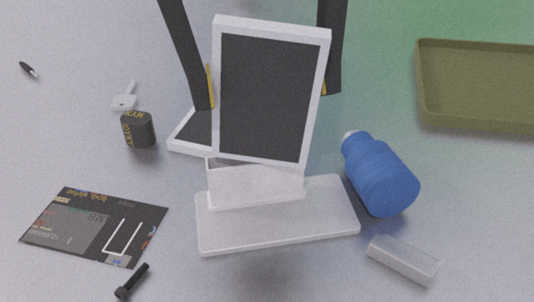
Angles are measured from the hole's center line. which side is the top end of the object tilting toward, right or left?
right
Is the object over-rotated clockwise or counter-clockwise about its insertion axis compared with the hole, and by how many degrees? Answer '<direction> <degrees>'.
clockwise 16
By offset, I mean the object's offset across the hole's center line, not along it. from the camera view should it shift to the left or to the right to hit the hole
to the left
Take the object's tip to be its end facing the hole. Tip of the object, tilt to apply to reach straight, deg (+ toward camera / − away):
4°
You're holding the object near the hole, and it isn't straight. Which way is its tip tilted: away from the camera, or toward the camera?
away
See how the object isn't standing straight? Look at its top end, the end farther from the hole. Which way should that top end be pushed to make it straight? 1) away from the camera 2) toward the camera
1
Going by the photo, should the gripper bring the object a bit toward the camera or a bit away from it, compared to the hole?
A bit away from the camera, 5 mm.
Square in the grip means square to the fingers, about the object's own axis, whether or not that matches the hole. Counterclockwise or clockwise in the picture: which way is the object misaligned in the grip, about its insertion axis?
clockwise
